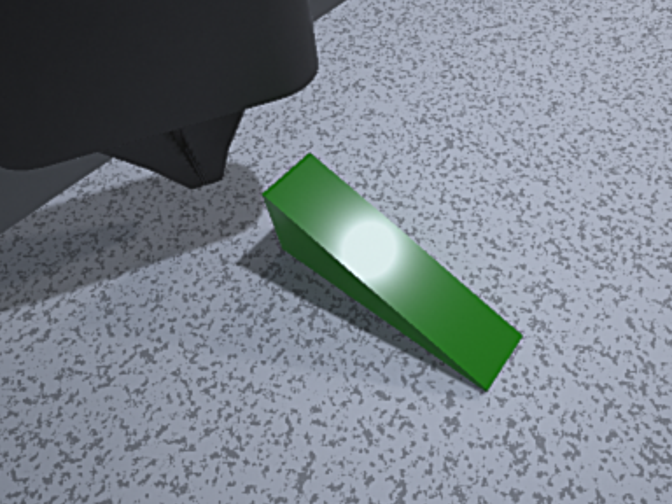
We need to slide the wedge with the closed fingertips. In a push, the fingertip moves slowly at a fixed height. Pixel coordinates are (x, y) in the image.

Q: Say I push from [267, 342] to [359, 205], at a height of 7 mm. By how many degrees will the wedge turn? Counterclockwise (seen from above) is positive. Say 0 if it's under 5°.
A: -48
